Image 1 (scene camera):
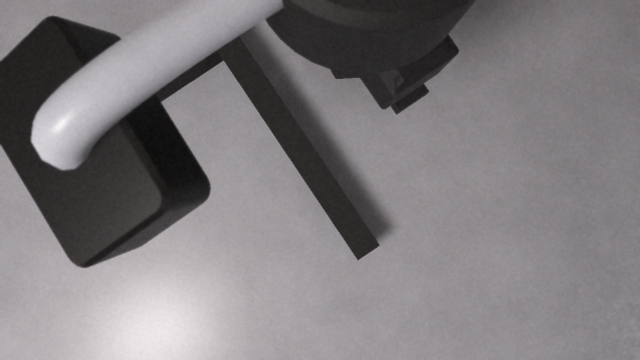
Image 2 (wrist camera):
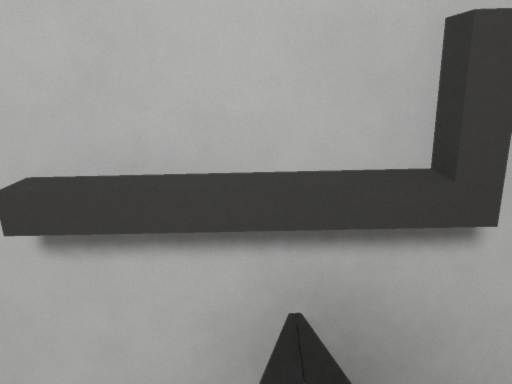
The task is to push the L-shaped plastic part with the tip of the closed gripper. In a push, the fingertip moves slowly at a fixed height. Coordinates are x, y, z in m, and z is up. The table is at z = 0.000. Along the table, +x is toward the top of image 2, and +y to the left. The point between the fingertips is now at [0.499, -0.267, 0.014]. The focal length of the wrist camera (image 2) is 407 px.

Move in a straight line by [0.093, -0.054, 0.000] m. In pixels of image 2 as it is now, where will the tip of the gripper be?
[476, 56]

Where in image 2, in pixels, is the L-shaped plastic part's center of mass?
[298, 177]

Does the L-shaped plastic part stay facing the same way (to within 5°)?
No.
